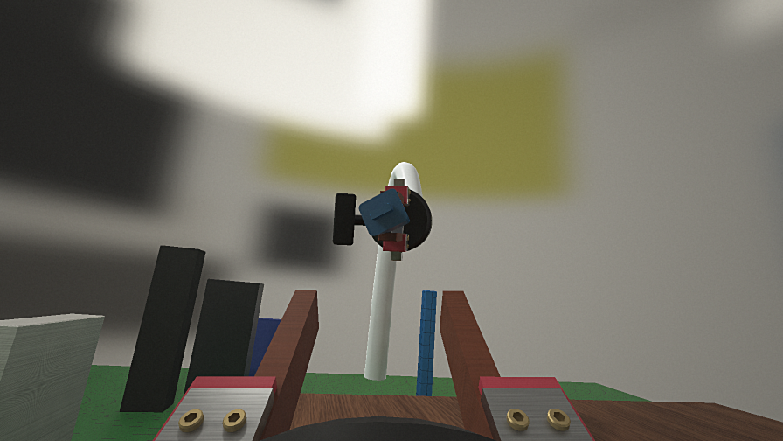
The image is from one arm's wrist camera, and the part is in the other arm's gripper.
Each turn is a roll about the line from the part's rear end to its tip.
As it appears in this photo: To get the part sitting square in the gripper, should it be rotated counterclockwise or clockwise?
clockwise
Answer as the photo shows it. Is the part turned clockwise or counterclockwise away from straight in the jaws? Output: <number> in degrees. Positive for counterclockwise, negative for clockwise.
27
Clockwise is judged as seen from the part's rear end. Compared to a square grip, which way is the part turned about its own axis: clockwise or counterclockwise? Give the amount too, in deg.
27° clockwise
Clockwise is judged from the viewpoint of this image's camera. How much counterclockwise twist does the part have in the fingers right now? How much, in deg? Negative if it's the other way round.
27
